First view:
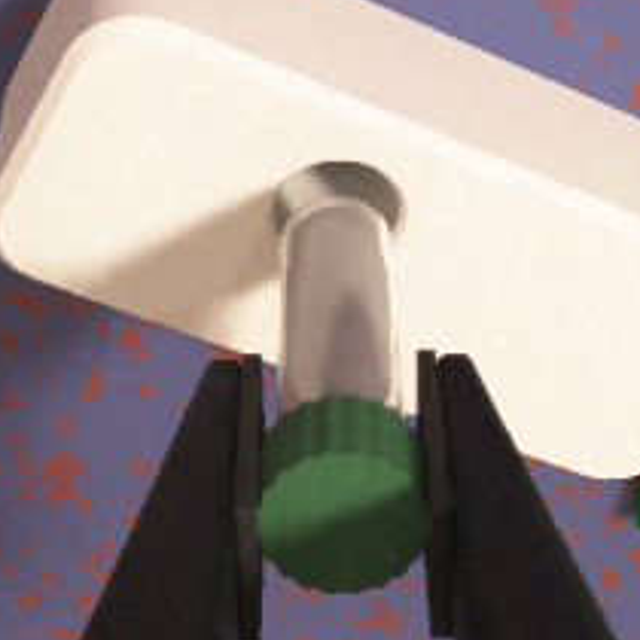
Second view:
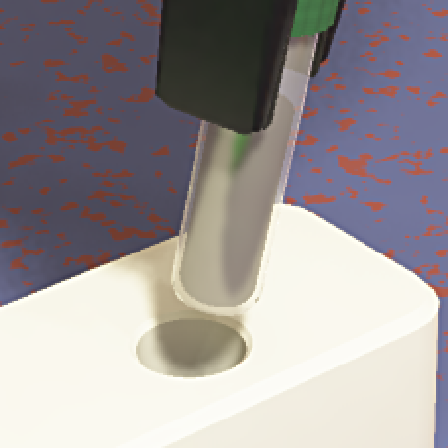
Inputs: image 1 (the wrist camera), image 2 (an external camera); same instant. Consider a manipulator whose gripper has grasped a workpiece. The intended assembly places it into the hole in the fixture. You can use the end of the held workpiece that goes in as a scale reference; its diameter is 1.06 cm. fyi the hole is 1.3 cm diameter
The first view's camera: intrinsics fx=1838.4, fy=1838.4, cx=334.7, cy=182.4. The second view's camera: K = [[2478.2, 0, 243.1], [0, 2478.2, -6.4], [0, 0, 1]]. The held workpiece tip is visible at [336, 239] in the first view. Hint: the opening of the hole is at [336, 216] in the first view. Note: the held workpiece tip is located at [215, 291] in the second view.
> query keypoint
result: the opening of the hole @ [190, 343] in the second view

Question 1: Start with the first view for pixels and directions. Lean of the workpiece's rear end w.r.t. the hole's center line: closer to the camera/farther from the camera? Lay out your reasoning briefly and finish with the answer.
Leading end at [336, 239]
30 mm back along its center line: [340, 411]
If it were straight, that would be at [352, 463]
The difference has a component of 47.8 px closer to the camera
At about 8.58 px/mm, that's 47.8 / 8.58 = 5.6 mm
Its rear end leans asin(5.6 / 30) = 11° that way, so its leading end points farther from the camera
Answer: Closer
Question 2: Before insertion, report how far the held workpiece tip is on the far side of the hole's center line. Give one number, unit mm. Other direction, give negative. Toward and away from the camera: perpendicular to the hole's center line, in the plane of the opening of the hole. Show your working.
The first view: leading end at [336, 239], hole at [336, 216]
The second view: leading end at [215, 291], hole at [190, 343]
Let g be the gap along the axis, d the offset away from the first view's camera, and s the offset to the right in the first view
s ≈ -0.2 mm
In the first view it looks 2.2 mm out along the axis: 0.62 g + 0.79 d = 2.2
In the second view it looks 2.9 mm across the axis (right is positive): -0.93 d - 0.37 s = 2.9
Solving: g = 7.4 mm, d = -3.0 mm
Answer: -3.0
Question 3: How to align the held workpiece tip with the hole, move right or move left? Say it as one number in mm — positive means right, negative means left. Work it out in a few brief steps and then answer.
Leading end at [336, 239], hole at [336, 216]
Gap along the axis ≈ 7.4 mm
Pushed straight in, it lands at [332, 193]
Its miss has a component of 2.3 px left
Scale that way ≈ 9.93 px/mm
Offset = 2.3 / 9.93 = 0.2 mm
Answer: +0.2
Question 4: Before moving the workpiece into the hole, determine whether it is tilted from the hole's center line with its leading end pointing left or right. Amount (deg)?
Right, 1°
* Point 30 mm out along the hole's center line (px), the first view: [352, 426]
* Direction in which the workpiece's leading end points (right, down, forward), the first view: [-0.01, -0.45, 0.90]
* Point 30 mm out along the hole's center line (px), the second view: [186, 114]
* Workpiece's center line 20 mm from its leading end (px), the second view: [246, 144]
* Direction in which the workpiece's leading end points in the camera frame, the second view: [-0.18, 0.88, 0.45]
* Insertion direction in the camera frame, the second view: [0.01, 0.91, 0.42]
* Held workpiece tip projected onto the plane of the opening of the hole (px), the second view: [215, 347]
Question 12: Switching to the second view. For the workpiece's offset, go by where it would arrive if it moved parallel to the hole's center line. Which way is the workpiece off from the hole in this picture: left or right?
right
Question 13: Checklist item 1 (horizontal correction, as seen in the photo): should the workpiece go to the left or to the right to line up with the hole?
Left
